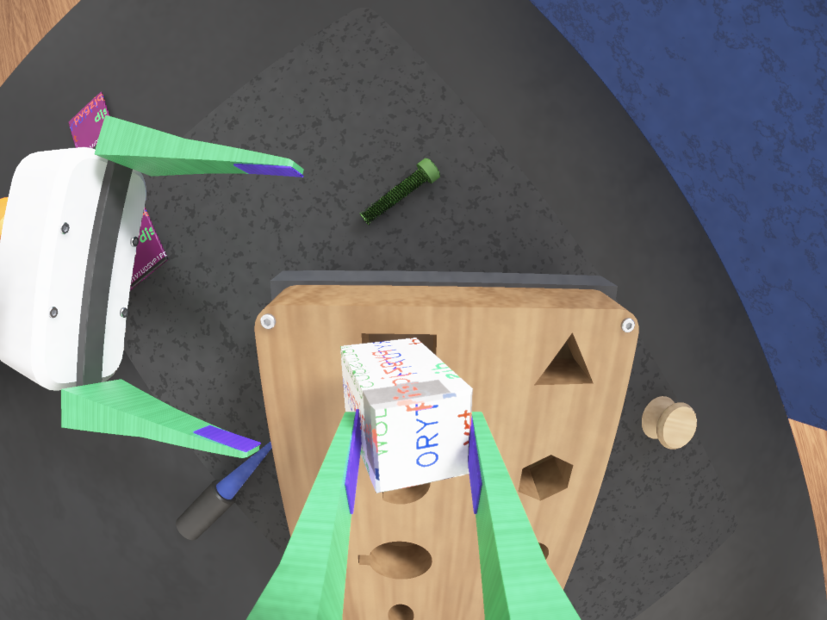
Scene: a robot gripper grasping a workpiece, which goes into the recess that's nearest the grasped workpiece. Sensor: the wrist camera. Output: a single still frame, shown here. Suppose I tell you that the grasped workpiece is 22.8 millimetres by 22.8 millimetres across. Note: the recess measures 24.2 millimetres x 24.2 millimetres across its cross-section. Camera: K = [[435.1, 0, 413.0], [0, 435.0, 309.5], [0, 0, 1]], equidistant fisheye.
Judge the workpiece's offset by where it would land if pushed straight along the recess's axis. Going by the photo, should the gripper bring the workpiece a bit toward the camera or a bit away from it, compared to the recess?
A bit away from the camera, 2.2 mm.
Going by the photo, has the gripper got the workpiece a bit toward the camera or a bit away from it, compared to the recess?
A bit toward the camera, 2.2 mm.
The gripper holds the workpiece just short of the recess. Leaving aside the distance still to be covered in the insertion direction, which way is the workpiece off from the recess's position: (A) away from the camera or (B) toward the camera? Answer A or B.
B
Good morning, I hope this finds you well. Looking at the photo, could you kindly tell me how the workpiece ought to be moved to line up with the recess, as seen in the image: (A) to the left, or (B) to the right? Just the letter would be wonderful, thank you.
B
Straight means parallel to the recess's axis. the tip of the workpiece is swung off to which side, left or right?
left
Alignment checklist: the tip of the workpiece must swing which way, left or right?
right
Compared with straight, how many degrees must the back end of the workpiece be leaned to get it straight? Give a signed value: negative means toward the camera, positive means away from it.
+6.7°
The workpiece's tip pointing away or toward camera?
away
